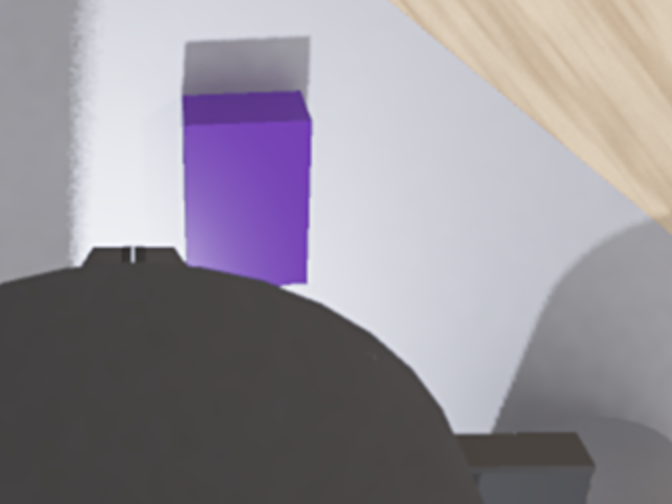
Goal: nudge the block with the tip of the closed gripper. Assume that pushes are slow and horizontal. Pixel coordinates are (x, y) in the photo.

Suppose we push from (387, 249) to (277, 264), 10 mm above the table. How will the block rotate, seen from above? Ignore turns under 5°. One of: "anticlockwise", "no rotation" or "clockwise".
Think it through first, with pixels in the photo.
In the photo, it goes mostly left.
The center of mass is at (244, 190).
The push's line passes below the center of mass.
Pushing left, below the center of mass, turns it clockwise.
Answer: clockwise
